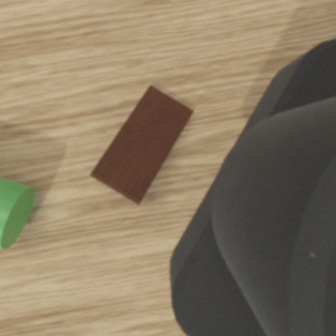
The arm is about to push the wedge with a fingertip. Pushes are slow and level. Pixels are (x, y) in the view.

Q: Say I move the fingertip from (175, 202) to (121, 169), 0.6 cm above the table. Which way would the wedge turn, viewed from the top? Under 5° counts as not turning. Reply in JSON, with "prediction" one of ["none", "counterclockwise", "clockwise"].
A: {"prediction": "clockwise"}
